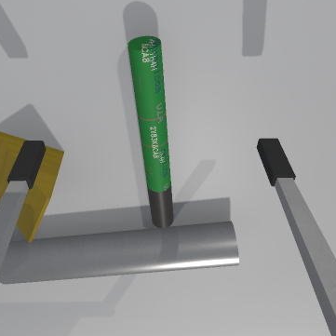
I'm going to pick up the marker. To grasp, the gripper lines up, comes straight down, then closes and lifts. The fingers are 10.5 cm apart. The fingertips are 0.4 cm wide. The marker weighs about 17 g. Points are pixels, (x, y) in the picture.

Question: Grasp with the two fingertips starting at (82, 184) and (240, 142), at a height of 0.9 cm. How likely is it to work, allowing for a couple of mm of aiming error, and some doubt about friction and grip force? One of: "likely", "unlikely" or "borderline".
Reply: borderline
